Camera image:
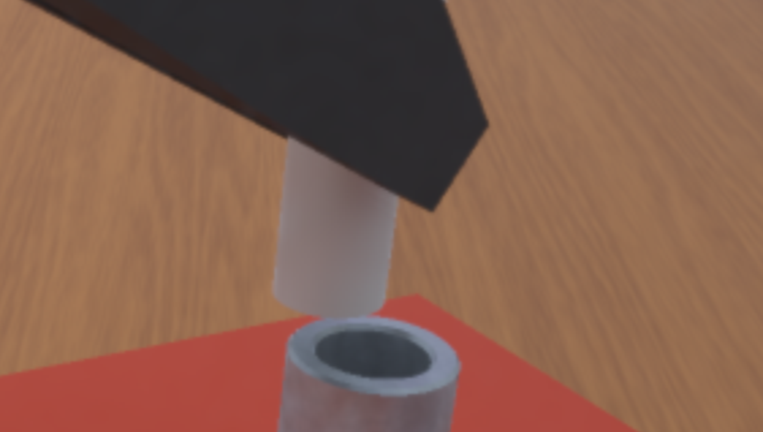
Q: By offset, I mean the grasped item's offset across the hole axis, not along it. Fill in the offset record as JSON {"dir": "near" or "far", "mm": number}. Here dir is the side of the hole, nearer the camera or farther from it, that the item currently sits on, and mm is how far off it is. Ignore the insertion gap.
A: {"dir": "far", "mm": 2.9}
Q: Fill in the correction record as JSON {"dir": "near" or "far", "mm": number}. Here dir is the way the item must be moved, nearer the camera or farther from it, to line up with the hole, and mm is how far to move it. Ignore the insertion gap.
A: {"dir": "near", "mm": 2.9}
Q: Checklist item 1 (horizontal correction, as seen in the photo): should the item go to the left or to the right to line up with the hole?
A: Right
